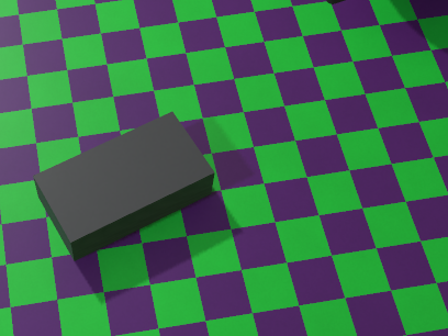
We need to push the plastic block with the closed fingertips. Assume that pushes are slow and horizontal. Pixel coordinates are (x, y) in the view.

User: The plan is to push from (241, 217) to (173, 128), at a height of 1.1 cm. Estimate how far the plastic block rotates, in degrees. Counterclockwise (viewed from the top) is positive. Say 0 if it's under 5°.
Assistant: 42
